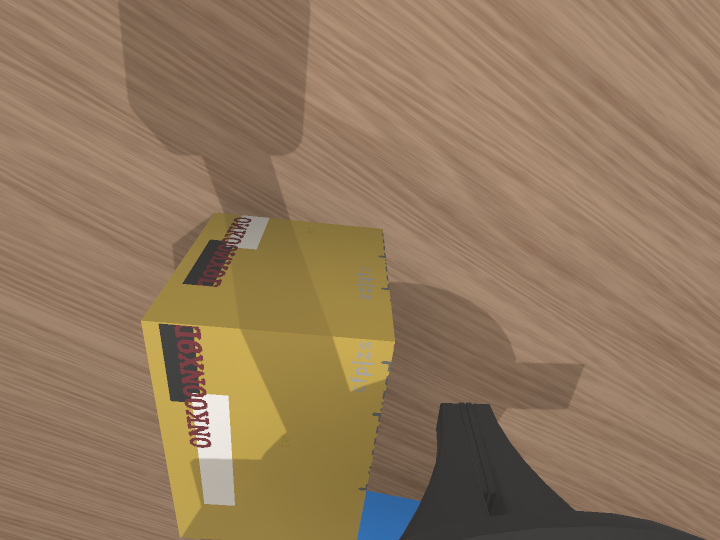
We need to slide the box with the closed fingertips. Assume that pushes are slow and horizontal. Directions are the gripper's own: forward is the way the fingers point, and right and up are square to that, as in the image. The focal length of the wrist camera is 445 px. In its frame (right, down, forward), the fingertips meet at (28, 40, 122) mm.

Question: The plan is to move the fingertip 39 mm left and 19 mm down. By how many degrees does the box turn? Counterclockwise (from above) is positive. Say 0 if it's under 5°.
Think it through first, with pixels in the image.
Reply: The push goes from (462, 415) to (318, 458).
In the image, it goes mostly left.
The center of mass is at (284, 378). Projected to the push's height, it's at (279, 401).
The push's line passes below the center of mass.
Pushing left, below the center of mass, turns it clockwise.
Answer: -29

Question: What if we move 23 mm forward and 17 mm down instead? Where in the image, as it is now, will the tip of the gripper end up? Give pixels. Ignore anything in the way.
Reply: (440, 394)

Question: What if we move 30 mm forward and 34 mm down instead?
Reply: (432, 412)

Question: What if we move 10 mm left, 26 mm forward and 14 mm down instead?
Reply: (410, 383)

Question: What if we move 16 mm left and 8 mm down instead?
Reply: (402, 434)

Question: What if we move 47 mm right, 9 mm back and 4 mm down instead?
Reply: (646, 455)

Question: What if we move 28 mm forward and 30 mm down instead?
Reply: (433, 410)

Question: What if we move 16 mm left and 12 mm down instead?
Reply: (399, 442)
